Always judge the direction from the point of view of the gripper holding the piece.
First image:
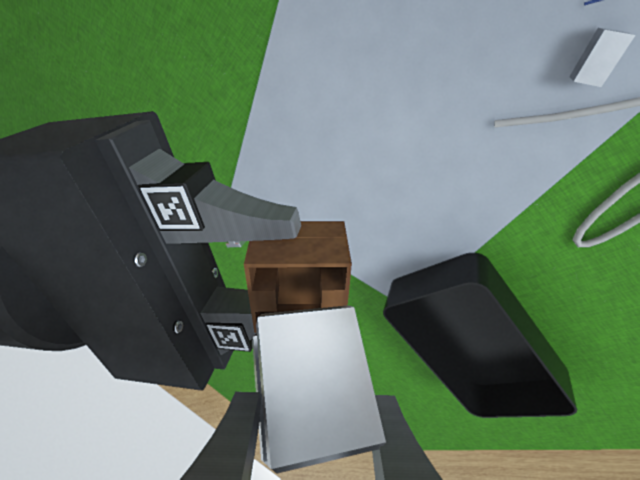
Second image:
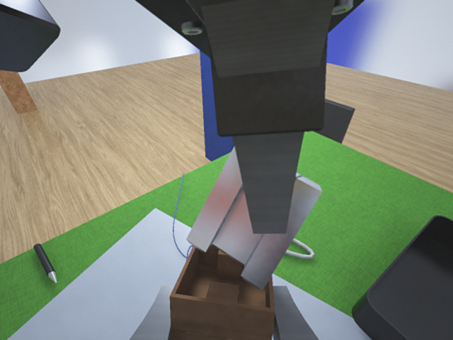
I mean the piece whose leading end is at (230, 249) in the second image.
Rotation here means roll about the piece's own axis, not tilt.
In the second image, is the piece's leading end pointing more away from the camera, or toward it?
away

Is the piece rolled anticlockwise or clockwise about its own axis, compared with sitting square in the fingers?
clockwise
